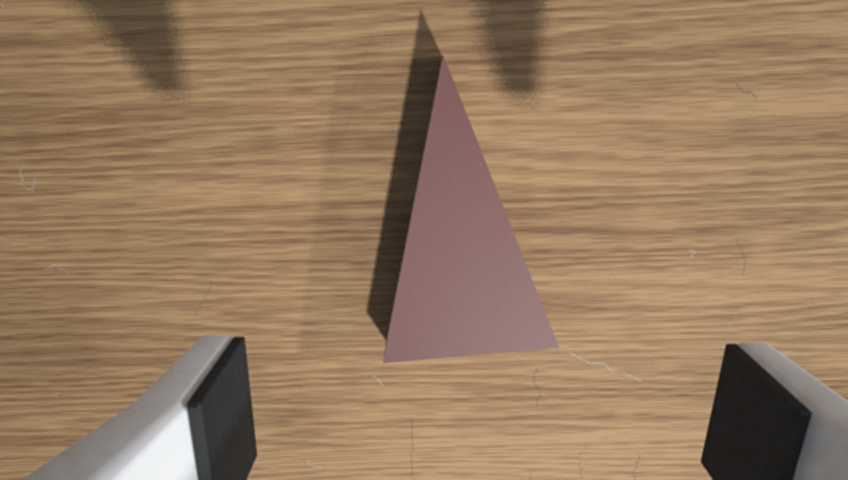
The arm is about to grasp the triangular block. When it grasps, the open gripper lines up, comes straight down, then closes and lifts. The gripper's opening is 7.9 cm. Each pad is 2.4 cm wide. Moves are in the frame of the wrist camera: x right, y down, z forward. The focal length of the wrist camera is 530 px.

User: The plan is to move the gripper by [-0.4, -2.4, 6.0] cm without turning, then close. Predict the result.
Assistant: It's held firmly, and lifts cleanly.
